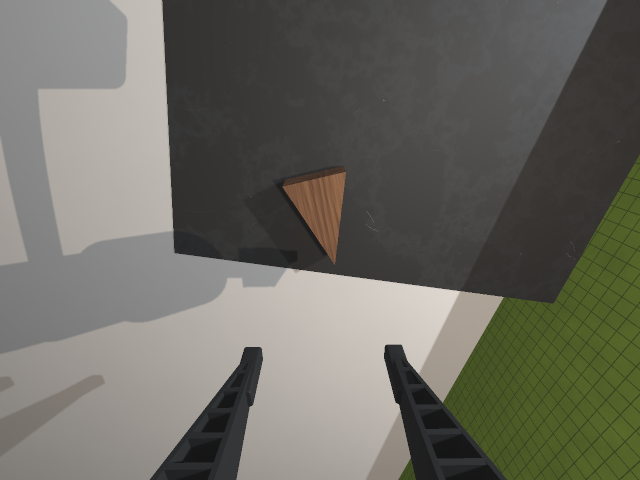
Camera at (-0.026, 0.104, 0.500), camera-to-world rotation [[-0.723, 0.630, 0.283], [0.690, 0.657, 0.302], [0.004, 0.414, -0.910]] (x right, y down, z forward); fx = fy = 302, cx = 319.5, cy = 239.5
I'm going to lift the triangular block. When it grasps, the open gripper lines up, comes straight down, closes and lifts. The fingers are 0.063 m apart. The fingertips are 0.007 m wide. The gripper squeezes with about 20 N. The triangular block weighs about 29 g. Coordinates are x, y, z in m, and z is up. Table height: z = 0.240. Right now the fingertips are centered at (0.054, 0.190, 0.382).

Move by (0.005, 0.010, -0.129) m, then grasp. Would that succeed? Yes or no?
Yes

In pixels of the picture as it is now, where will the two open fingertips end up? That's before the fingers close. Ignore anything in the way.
(290, 256) and (359, 254)
